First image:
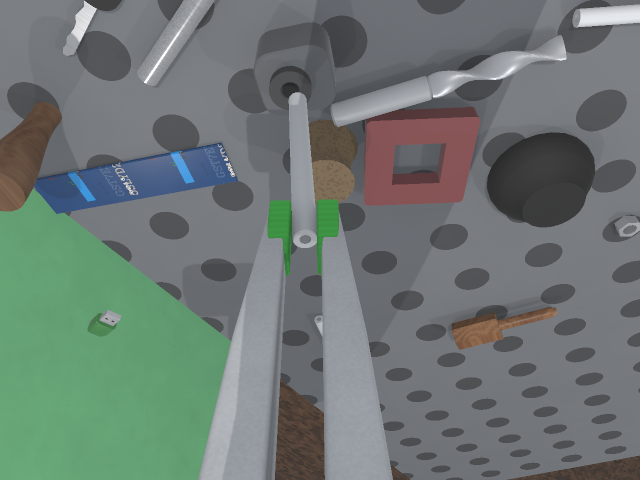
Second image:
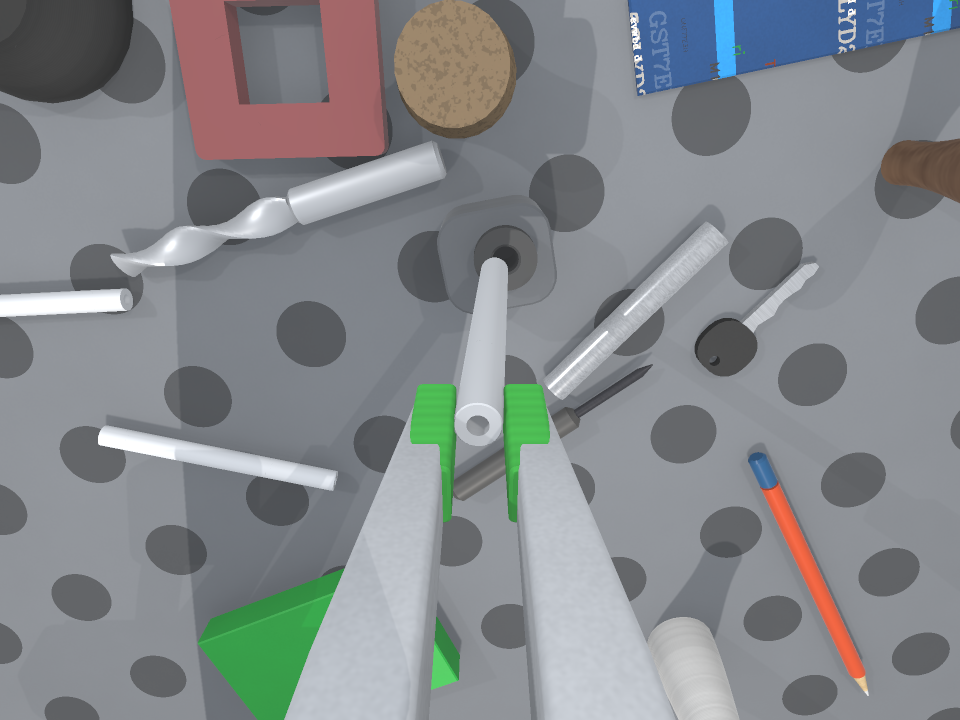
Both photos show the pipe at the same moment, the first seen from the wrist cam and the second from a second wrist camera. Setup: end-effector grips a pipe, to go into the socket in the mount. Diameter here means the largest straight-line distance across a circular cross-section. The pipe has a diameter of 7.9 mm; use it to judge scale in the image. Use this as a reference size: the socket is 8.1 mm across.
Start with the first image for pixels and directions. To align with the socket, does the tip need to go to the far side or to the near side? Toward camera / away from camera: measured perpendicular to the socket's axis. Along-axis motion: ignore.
Far side

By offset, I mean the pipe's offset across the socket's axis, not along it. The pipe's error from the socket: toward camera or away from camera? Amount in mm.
Toward camera, 1.5 mm.

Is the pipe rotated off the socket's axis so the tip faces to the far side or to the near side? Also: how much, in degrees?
Far side, 3.2°

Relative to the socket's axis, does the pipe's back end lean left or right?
Right

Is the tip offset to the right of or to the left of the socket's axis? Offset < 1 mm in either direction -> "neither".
Right
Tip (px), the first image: (297,100)
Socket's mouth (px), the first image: (290,91)
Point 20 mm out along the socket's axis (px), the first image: (288,114)
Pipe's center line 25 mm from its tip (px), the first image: (299,129)
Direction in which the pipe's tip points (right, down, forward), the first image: [-0.06, -0.68, 0.73]
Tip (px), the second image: (494,270)
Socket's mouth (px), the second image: (505,259)
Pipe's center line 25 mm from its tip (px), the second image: (491,297)
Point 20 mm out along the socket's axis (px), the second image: (508,274)
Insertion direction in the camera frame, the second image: [0.00, -0.35, 0.94]
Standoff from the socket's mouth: 10.3 mm
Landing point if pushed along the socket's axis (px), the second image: (493,263)
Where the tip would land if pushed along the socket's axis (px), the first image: (298,88)

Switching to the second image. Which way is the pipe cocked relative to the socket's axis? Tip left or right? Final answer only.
Right

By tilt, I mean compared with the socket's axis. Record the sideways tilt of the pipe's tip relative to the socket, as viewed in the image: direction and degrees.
Right, 2.9°

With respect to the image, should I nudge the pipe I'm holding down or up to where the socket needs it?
up

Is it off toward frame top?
No
